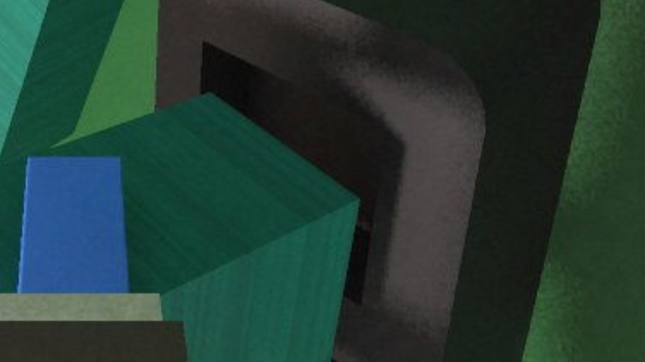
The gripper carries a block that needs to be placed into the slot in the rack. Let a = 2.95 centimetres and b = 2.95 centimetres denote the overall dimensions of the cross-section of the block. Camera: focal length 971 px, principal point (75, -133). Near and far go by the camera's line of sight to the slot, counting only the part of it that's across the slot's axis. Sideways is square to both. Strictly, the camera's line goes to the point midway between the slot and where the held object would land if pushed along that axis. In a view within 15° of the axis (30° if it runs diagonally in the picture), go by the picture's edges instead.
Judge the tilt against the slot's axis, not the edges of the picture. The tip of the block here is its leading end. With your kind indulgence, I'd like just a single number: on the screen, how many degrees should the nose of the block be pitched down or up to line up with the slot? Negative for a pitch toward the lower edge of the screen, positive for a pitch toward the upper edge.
+11.1°
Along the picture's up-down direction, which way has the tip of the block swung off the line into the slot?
Downward
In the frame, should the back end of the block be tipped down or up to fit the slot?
down
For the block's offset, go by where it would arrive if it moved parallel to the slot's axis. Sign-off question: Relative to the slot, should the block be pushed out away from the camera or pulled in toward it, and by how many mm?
Out away from the camera, 3.3 mm
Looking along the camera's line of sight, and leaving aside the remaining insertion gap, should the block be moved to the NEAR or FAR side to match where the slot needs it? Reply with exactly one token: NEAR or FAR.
FAR
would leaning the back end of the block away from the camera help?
no
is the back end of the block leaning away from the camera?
yes
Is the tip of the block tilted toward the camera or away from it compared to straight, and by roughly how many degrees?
Toward the camera, 2.0°
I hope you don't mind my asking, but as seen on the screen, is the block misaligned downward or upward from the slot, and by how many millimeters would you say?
Downward, 5.3 mm
